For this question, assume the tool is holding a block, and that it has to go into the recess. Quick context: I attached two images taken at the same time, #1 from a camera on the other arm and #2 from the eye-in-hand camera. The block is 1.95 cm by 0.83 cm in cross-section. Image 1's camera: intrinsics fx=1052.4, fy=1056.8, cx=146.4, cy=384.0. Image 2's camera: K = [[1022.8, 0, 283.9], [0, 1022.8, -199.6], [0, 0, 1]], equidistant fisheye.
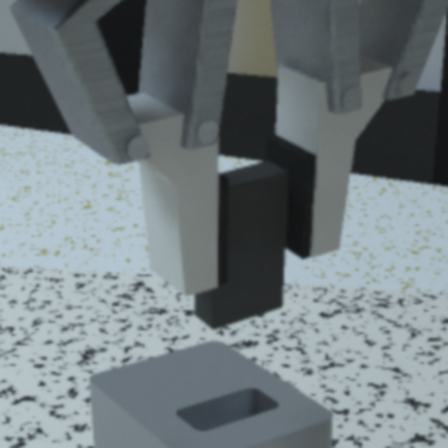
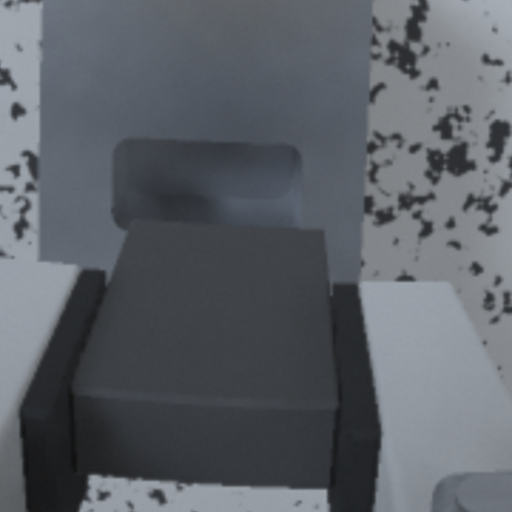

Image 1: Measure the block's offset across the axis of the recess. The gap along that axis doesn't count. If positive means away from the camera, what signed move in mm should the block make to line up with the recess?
-0.8 mm
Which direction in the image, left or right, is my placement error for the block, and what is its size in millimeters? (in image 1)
Right, 2.6 mm
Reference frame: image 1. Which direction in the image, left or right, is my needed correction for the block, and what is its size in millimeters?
Left, 2.6 mm
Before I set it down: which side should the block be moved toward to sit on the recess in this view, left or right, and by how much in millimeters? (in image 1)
Left, 2.6 millimeters
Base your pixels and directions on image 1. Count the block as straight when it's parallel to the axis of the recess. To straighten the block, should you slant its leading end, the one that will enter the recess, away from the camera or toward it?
toward
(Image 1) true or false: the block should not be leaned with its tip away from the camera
true
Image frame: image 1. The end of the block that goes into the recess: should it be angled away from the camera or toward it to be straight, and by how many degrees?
Toward the camera, 6°
